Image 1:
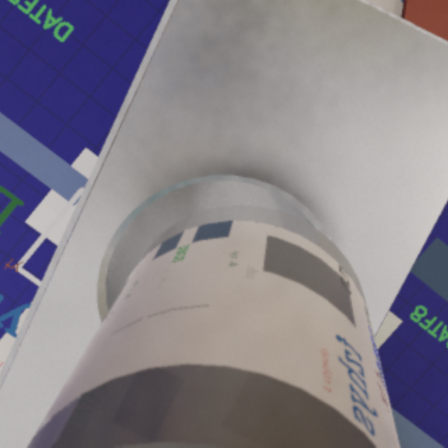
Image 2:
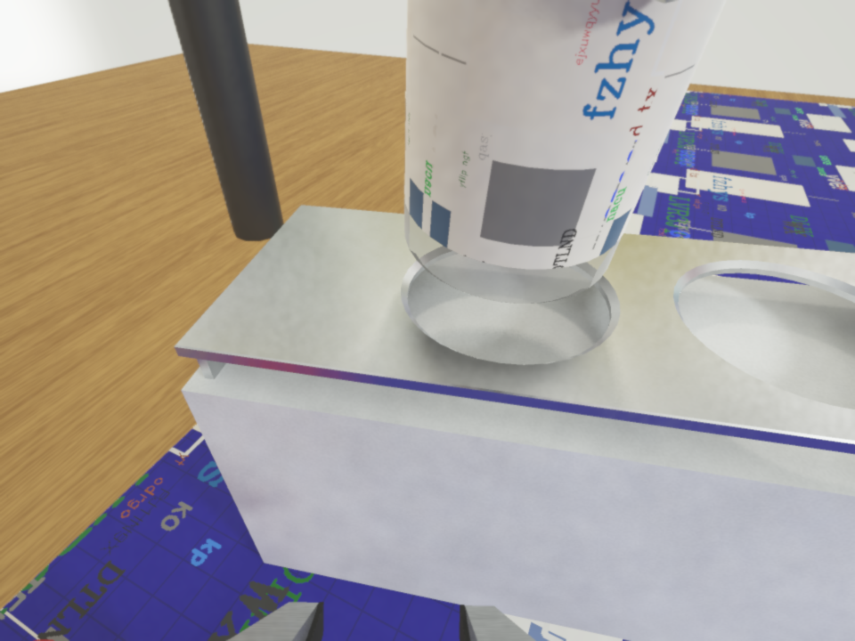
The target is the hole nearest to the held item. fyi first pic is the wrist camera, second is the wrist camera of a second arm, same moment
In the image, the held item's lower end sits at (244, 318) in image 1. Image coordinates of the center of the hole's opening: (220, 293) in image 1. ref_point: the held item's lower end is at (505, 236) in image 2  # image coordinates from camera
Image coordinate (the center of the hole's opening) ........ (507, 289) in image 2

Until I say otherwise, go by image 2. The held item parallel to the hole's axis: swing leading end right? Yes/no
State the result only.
yes
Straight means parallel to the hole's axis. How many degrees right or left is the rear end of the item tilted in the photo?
4° right.
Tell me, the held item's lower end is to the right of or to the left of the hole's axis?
left
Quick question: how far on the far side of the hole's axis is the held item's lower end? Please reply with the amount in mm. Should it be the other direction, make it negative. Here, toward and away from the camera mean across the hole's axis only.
4.5
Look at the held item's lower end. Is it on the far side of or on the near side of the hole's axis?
far side
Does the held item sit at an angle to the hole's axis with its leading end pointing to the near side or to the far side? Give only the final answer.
far side
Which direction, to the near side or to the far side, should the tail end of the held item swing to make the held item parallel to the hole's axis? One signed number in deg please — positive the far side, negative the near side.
8
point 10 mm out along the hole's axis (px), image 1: (222, 310)
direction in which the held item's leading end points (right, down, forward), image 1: [0.08, -0.17, 0.98]
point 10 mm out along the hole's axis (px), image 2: (511, 261)
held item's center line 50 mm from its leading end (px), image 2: (546, 46)
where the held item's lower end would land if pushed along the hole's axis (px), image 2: (499, 280)
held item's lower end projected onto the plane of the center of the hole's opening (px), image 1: (240, 291)
